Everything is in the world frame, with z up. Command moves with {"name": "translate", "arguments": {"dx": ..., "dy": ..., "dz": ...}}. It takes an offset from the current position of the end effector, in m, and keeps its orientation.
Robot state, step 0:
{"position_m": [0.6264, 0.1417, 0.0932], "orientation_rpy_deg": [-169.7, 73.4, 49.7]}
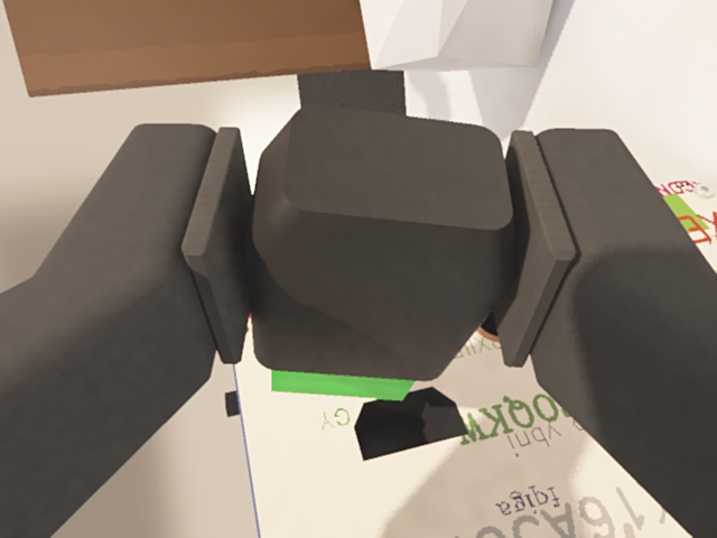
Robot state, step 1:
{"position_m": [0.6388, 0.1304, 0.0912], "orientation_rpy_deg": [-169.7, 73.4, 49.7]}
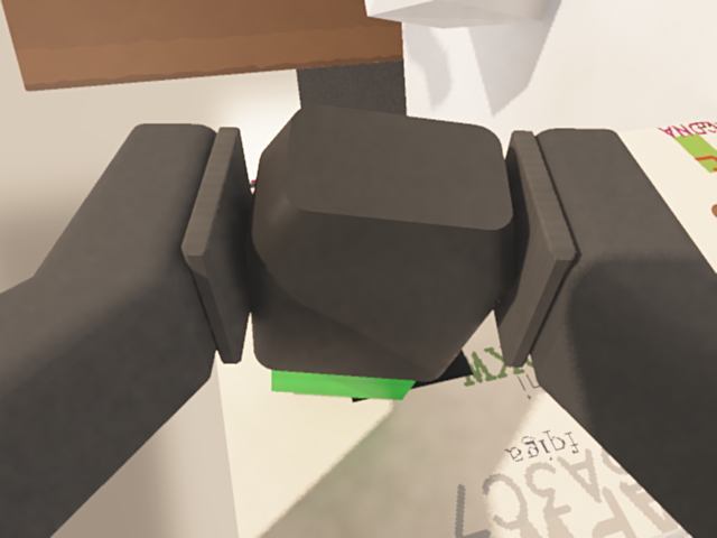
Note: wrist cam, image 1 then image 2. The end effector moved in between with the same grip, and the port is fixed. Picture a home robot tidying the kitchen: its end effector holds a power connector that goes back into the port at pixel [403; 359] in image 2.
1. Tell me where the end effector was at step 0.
[0.6264, 0.1417, 0.0932]

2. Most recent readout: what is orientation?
[-169.7, 73.4, 49.7]
